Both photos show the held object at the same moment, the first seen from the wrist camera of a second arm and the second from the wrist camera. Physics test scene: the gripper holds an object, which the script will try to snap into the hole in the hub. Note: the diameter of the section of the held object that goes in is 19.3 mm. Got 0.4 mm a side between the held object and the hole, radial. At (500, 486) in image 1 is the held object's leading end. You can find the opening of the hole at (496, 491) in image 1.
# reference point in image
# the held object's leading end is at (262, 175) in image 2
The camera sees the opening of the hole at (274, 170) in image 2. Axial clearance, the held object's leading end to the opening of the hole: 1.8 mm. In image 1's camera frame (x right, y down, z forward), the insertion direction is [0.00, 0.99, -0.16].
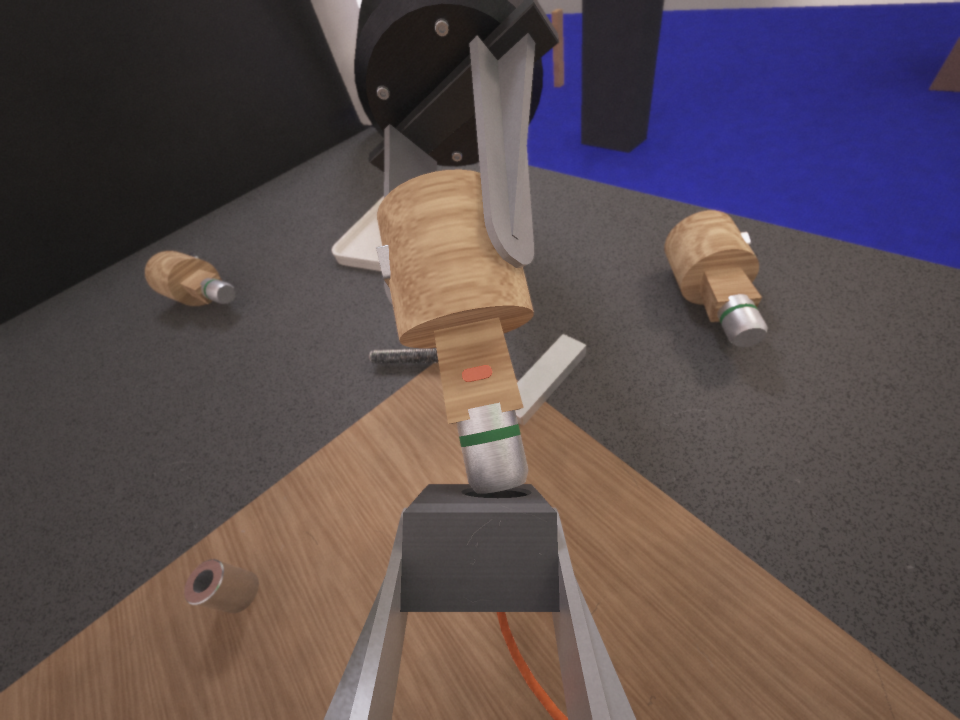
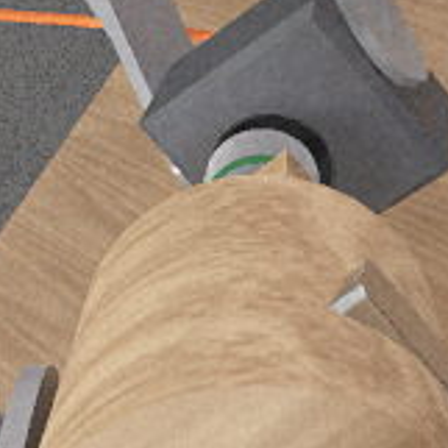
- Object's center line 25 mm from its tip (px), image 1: (483, 407)
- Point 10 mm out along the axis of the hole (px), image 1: (495, 459)
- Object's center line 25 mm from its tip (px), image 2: (261, 243)
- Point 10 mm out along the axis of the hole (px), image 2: (264, 202)
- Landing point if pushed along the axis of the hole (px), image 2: (263, 169)
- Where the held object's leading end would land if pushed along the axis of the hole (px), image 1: (500, 492)
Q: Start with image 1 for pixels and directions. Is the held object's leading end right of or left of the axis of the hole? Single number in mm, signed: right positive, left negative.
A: 1
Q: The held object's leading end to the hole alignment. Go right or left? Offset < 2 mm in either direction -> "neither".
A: neither
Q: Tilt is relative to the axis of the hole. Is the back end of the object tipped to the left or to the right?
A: left
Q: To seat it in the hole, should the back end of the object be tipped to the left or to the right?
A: right
